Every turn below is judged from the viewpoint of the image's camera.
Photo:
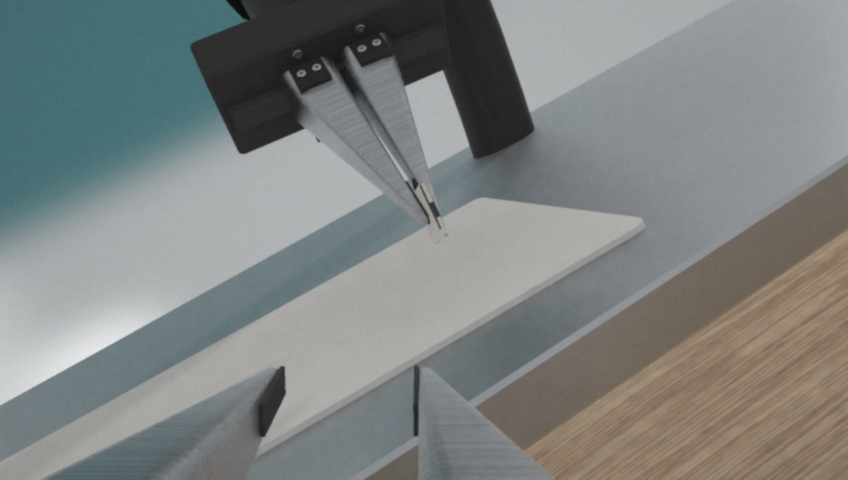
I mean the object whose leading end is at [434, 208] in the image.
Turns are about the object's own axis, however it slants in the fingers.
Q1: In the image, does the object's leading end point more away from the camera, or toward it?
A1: Toward
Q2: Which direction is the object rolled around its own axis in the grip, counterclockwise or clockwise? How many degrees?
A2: 0 degrees
